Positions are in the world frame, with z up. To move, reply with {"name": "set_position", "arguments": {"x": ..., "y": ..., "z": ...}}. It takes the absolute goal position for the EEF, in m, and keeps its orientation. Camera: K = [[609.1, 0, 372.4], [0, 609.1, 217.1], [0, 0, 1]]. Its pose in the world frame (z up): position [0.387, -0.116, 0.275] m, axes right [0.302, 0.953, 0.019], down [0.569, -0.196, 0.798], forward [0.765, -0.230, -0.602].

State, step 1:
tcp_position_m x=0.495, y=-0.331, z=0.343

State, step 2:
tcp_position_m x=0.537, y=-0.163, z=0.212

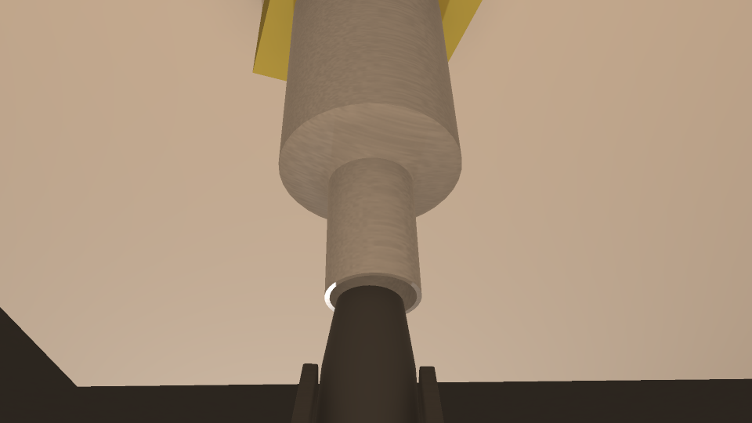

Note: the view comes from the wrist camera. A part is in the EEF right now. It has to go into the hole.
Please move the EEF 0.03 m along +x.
{"name": "set_position", "arguments": {"x": 0.567, "y": -0.163, "z": 0.212}}
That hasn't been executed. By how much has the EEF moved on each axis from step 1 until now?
x=0.042, y=0.168, z=-0.131
